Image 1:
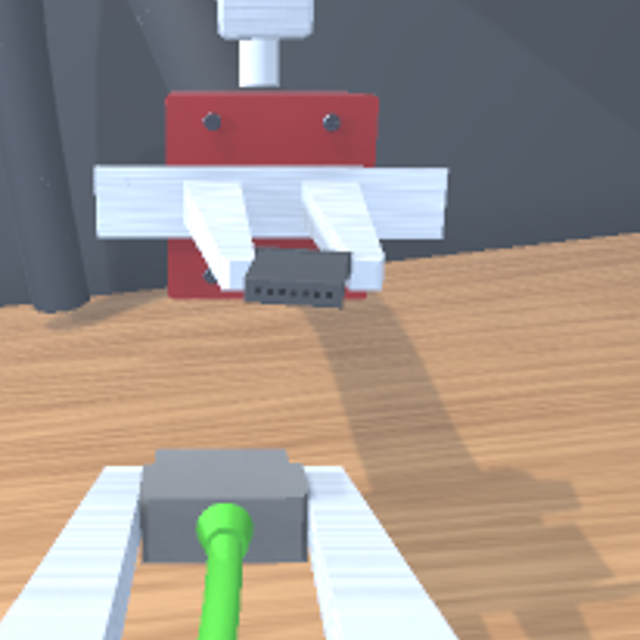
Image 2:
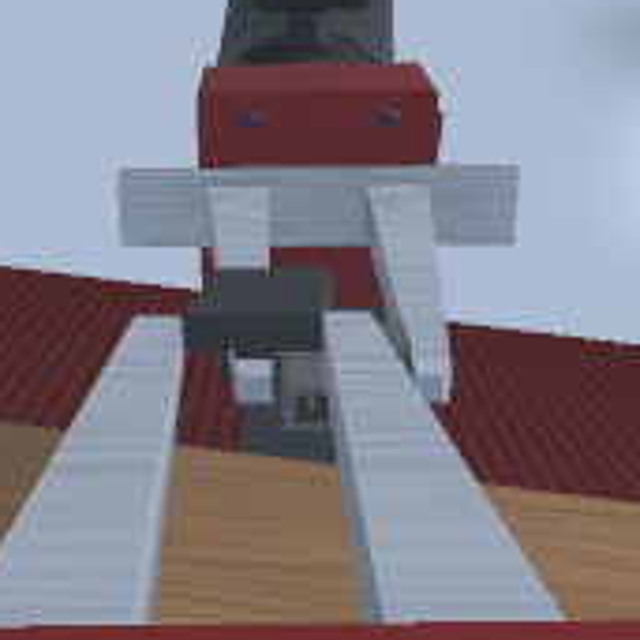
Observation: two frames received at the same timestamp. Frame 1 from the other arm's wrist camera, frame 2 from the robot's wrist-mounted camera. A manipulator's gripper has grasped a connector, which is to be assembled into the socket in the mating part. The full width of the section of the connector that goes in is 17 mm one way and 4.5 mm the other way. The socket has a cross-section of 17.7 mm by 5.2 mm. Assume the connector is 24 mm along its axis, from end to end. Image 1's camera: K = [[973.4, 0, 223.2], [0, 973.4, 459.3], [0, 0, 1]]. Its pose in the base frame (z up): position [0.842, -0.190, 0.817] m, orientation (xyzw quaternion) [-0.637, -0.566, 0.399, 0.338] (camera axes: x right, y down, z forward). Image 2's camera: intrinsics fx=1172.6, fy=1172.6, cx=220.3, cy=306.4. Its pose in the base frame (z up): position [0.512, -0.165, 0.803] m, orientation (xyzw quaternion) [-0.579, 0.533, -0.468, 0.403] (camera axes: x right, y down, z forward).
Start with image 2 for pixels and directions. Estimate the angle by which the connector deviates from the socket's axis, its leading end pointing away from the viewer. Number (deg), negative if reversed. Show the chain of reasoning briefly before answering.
Leading end at (275, 281)
20 mm back along its center line: (256, 322)
If it were straight, that would be at (280, 334)
The difference has a component of 15.1 px toward the viewer
At about 6.93 px/mm, that's 15.1 / 6.93 = 2.2 mm
Its back end leans asin(2.2 / 20) = 6° that way, so its leading end points away from the viewer
Answer: 6
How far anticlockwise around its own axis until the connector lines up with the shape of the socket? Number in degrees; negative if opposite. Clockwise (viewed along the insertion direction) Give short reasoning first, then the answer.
Across its leading end, its midline runs from (219, 280) to (332, 281)
Matched to the socket, that would run from (218, 279) to (332, 283)
So it's rolled about 2° anticlockwise
Answer: -2
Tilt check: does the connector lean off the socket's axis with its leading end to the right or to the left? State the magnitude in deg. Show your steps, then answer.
Leading end at (275, 281)
20 mm back along its center line: (256, 322)
If it were straight, that would be at (280, 334)
The difference has a component of 22.3 px to the left
At about 7.53 px/mm, that's 22.3 / 7.53 = 3.0 mm
Its back end leans asin(3.0 / 20) = 9° that way, so its leading end points to the right
Answer: 9° right
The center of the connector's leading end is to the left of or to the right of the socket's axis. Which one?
Left
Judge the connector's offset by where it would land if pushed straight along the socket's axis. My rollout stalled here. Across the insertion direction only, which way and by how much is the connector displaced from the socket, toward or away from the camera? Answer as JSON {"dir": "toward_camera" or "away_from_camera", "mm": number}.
{"dir": "toward_camera", "mm": 29.4}
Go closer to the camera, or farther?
Farther.
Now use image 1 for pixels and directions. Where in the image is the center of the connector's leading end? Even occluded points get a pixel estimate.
(293, 293)
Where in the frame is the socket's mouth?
(220, 472)
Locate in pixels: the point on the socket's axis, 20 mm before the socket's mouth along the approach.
(218, 436)
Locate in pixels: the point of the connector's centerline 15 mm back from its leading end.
(299, 273)
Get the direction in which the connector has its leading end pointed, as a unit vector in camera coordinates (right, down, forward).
[-0.14, 0.40, -0.91]
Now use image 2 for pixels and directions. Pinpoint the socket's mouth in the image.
(348, 407)
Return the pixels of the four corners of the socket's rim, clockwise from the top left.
(295, 394), (401, 392), (400, 420), (295, 422)
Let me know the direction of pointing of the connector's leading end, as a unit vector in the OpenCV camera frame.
[0.17, -0.29, 0.94]
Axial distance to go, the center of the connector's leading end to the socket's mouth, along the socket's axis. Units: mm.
12.9 mm
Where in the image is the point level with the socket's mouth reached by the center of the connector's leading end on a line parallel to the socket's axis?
(272, 252)
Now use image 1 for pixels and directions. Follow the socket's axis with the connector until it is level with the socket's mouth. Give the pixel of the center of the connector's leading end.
(301, 306)
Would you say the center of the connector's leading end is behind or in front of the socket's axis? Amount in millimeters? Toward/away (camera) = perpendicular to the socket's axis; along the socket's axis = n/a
23.9 mm in front
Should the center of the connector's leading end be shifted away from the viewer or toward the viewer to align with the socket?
Away
